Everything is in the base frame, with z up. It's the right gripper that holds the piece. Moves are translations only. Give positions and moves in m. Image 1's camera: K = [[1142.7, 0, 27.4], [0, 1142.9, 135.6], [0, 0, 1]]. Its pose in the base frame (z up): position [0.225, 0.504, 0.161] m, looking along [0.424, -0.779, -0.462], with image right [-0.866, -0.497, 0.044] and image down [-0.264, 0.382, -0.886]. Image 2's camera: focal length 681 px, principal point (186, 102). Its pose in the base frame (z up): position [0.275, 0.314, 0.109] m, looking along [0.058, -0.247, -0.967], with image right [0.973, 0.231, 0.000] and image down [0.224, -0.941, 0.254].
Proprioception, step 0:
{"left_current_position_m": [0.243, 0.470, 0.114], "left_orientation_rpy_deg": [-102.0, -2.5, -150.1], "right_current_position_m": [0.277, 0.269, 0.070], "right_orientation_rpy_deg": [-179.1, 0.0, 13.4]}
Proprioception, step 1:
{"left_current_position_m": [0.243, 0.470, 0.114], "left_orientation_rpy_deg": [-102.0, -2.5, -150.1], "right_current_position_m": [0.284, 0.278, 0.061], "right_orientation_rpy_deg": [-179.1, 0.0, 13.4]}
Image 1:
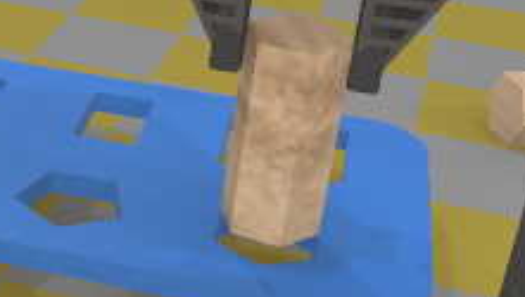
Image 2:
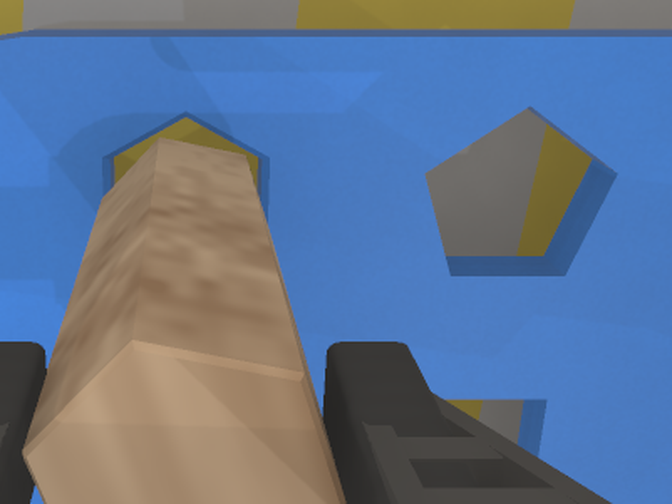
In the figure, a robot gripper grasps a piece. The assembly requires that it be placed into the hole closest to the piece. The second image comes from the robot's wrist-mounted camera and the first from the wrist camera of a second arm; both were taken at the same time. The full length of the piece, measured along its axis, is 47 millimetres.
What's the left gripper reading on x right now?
0.243 m
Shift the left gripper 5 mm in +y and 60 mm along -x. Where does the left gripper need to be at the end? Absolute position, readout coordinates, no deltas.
[0.183, 0.475, 0.114]
